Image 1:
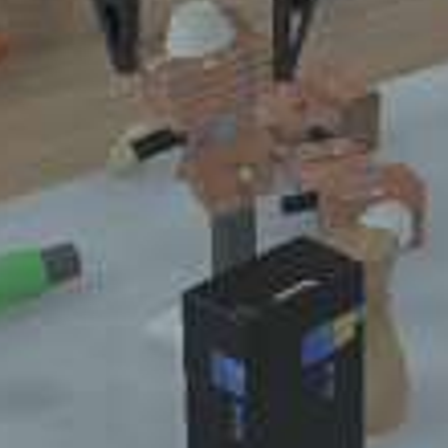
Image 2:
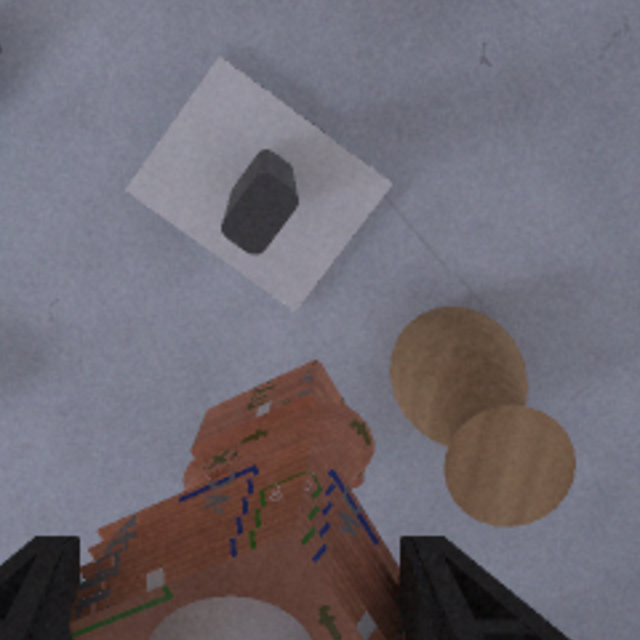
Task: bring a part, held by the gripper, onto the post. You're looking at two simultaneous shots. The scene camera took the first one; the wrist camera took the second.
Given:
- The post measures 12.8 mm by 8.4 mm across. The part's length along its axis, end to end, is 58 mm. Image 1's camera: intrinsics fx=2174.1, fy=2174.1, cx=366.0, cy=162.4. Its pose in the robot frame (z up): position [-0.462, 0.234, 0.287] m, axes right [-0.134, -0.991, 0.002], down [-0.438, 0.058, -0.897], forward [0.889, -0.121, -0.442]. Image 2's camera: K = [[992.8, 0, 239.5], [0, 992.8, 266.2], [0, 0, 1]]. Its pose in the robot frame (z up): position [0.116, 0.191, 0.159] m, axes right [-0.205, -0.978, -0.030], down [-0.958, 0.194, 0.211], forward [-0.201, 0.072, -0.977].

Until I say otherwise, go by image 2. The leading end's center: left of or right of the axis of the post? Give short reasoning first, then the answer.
Leading end at [285, 426], post at [259, 214]
Gap along the axis ≈ 19.8 mm
Pushed straight on, it lands at [284, 382]
Its miss has a component of 25.4 px right
Scale that way ≈ 6.06 px/mm
Offset = 25.4 / 6.06 = 4.2 mm
Final answer: right
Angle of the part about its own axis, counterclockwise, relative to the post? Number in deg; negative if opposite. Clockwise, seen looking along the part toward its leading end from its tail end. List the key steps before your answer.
Across its leading end, its midline runs from [229, 451] to [344, 400]
Matched to the post, that would run from [247, 470] to [326, 380]
So it's rolled about 24° clockwise
Final answer: -24
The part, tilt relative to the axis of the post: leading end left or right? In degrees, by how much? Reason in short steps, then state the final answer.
Leading end at [285, 426]
30 mm back along its center line: [255, 550]
If it were straight, that would be at [289, 519]
The difference has a component of 33.5 px left
At about 8.35 px/mm, that's 33.5 / 8.35 = 4.0 mm
Its tail end leans asin(4.0 / 30) = 8° that way, so its leading end points right
Final answer: right, 8 degrees
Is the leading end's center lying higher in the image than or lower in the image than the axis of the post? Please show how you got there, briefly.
Leading end at [285, 426], post at [259, 214]
Gap along the axis ≈ 19.8 mm
Pushed straight on, it lands at [284, 382]
Its miss has a component of 168.1 px down in the image
Scale that way ≈ 5.88 px/mm
Offset = 168.1 / 5.88 = 28.6 mm
Final answer: lower
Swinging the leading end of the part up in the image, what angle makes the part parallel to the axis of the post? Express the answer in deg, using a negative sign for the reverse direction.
-9
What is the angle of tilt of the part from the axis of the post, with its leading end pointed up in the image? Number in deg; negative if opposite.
9
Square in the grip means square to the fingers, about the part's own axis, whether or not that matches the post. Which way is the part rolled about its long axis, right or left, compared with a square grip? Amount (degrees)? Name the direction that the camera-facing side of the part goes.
left, 31 degrees
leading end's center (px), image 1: [232, 191]
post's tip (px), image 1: [232, 207]
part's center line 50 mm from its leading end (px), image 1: [198, 35]
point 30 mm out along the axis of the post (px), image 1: [230, 112]
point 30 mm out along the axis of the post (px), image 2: [257, 250]
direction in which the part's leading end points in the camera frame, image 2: [0.16, -0.35, 0.92]
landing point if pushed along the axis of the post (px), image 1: [234, 256]
